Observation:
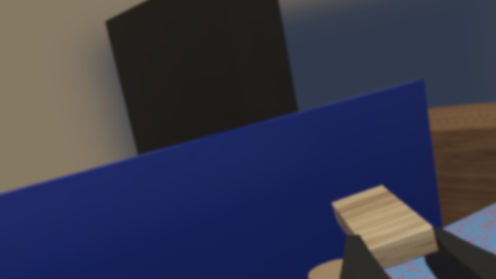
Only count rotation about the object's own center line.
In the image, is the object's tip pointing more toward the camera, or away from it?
Away
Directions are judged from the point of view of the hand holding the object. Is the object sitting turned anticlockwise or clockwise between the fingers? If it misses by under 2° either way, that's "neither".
Anticlockwise
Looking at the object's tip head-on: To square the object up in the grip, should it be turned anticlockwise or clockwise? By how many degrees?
Anticlockwise, 15°
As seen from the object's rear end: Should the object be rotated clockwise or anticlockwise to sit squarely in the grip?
Clockwise
